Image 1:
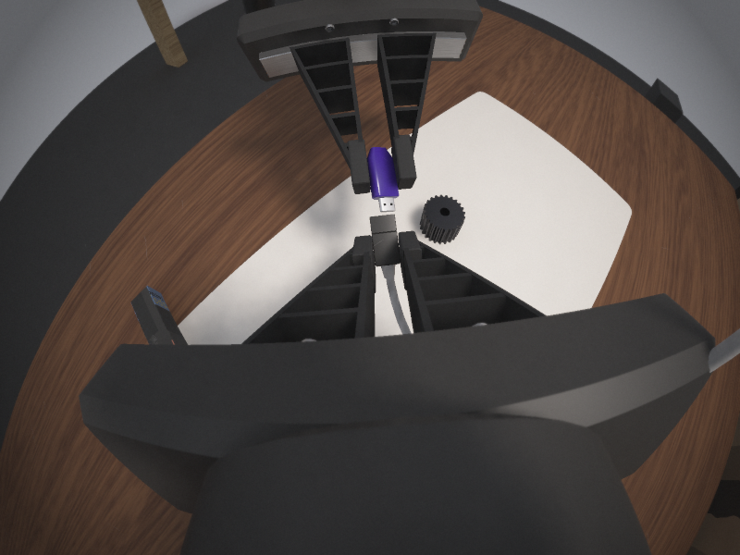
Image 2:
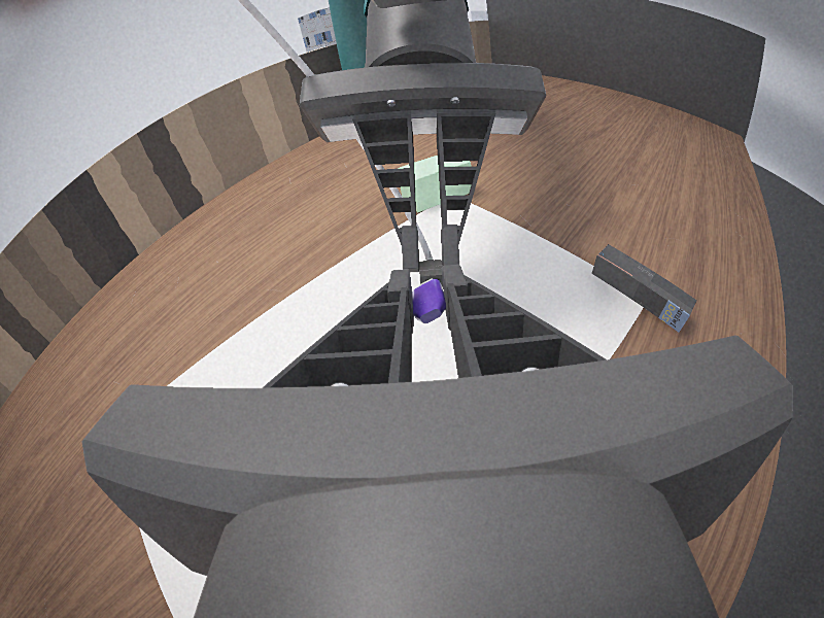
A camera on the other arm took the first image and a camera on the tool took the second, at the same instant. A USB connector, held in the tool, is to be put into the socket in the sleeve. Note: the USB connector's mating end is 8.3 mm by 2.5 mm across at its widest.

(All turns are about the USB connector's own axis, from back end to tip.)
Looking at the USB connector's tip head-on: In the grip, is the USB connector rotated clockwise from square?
yes
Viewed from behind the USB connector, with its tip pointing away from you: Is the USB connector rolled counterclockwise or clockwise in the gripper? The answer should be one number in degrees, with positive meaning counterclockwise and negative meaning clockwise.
24
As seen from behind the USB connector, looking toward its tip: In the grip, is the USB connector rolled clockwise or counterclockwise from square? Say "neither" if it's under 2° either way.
counterclockwise
